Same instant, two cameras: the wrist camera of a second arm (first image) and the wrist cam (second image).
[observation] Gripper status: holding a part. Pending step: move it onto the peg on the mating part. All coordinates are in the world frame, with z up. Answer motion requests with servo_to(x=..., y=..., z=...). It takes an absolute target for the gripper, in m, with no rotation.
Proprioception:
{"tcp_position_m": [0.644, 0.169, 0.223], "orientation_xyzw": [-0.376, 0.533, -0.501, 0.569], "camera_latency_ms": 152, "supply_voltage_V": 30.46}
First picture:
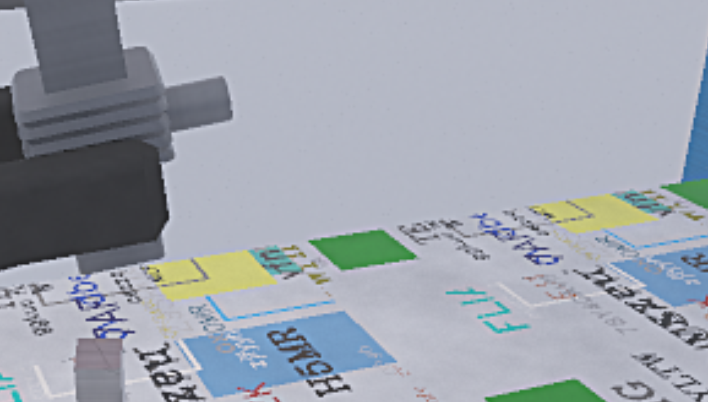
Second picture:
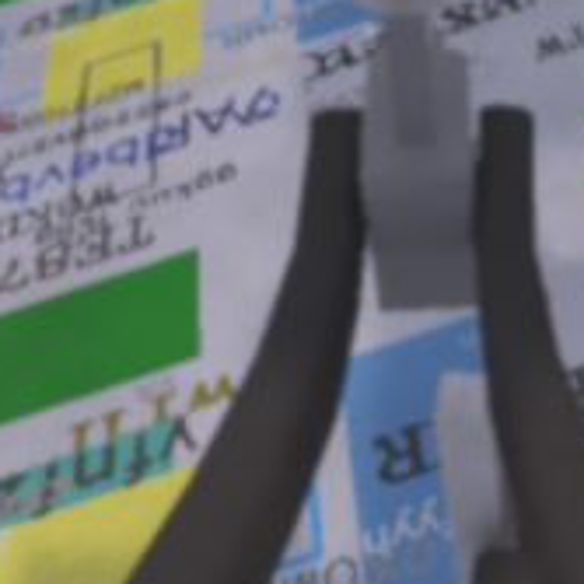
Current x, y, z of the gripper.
[0.644, 0.169, 0.223]
